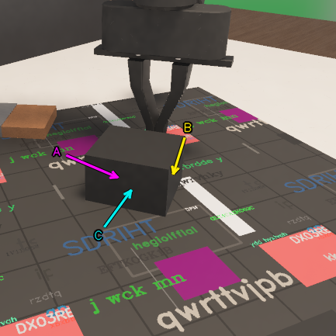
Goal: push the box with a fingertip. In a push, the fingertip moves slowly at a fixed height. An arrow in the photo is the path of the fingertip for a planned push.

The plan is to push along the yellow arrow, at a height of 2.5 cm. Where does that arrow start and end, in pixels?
From (184, 138) to (173, 173)

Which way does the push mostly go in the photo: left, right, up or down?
down

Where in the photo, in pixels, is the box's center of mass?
(136, 167)

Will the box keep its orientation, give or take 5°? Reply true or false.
false
